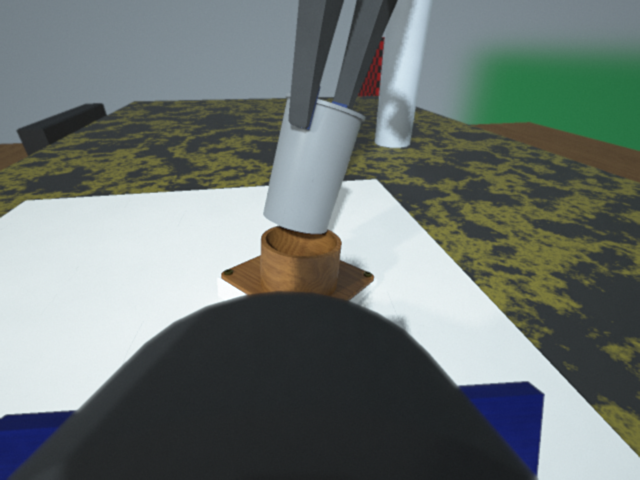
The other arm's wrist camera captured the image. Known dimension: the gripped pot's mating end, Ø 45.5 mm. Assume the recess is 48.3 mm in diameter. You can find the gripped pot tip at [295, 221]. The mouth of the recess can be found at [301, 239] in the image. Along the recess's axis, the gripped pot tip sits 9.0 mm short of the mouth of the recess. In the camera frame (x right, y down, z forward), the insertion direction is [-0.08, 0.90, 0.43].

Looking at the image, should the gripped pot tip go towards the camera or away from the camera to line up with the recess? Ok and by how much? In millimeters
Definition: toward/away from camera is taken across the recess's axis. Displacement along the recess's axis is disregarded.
Towards, 10 mm

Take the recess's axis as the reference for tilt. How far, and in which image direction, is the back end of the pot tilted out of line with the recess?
11° to the right

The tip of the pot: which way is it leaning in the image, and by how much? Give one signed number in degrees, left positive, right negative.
11°

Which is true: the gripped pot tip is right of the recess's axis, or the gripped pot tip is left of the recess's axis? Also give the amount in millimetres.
Left, 5 mm

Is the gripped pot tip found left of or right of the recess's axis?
Left

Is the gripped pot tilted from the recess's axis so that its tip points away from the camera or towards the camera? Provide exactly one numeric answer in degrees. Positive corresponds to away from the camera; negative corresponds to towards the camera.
-7

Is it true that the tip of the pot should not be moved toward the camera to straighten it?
Yes

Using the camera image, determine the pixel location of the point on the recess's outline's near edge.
[301, 256]

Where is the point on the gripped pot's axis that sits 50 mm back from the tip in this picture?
[314, 148]

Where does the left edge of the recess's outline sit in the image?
[265, 236]

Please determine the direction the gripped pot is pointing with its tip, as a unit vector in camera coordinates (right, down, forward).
[-0.27, 0.92, 0.29]
